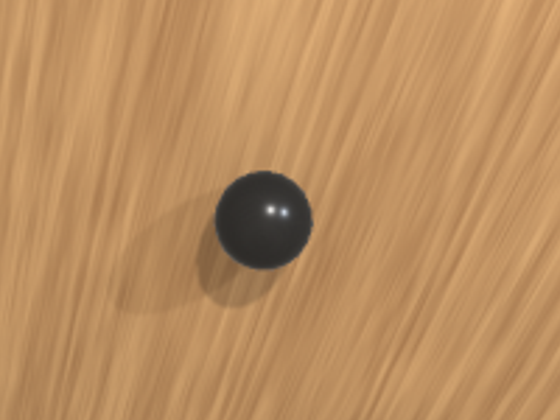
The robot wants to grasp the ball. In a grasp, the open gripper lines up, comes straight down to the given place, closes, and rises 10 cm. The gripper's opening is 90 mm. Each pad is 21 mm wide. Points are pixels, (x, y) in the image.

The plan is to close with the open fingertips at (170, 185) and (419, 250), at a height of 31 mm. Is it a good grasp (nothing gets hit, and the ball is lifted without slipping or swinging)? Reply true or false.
false
